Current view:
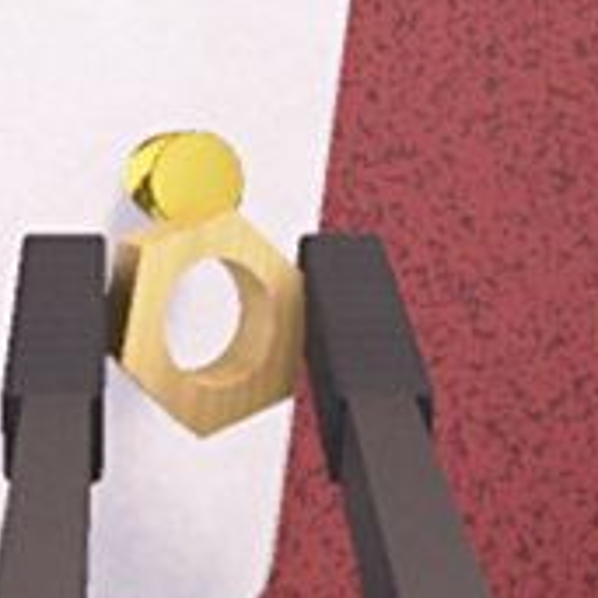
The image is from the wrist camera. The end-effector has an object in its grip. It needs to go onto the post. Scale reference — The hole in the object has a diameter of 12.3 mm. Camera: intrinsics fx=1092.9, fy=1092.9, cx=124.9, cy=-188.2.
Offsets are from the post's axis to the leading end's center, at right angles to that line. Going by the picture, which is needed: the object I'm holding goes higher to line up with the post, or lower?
higher
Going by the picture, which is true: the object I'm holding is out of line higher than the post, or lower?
lower
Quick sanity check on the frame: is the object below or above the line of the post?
Below
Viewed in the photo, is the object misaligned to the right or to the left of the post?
Left
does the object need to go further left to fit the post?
no
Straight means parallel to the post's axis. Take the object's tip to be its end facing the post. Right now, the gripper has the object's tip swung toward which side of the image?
Left
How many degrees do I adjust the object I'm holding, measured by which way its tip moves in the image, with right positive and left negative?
8.3°
